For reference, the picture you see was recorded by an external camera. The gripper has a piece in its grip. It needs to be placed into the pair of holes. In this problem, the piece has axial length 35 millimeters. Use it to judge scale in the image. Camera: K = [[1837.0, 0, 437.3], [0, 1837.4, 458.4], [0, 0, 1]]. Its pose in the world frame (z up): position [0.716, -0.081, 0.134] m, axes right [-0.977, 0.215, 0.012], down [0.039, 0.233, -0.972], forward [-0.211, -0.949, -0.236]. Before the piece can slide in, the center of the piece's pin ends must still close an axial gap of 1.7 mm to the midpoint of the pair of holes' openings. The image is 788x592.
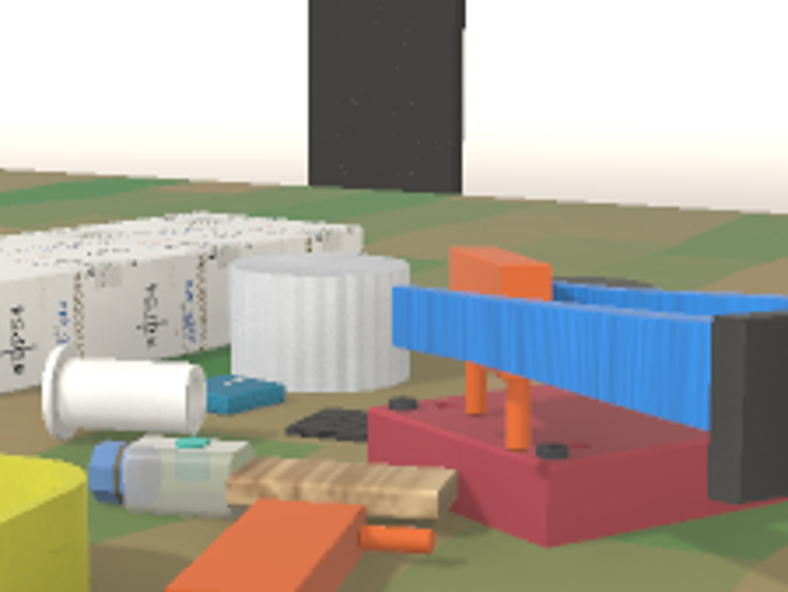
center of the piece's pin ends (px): (495, 431)
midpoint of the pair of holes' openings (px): (509, 424)
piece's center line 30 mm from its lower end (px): (497, 278)
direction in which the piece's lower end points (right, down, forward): [0.00, 0.98, 0.17]
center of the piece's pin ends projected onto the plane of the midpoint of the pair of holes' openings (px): (495, 439)
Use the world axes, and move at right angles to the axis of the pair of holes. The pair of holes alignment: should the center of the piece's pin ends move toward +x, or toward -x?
-x
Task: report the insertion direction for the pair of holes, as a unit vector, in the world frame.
[0.00, 0.00, -1.00]
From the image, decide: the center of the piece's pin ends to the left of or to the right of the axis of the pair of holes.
left
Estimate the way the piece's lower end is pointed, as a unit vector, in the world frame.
[0.00, 0.06, -1.00]
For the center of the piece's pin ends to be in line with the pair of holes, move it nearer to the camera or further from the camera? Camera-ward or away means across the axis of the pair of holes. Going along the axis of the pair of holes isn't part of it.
further
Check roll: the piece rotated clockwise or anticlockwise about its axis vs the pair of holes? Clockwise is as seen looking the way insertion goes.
clockwise
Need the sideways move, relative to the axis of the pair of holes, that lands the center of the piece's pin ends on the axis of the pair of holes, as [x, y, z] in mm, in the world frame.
[-6.0, -12.6, 0.0]
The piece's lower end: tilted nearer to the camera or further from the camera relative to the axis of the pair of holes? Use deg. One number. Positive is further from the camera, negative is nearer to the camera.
-4
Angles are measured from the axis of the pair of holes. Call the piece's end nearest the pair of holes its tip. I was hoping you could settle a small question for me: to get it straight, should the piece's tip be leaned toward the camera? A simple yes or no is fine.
No
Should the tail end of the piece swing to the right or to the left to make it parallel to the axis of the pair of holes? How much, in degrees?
right, 1 degree
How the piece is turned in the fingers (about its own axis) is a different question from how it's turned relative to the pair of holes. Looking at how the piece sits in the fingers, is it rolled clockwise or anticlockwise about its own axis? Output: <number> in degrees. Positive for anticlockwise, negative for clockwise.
-26
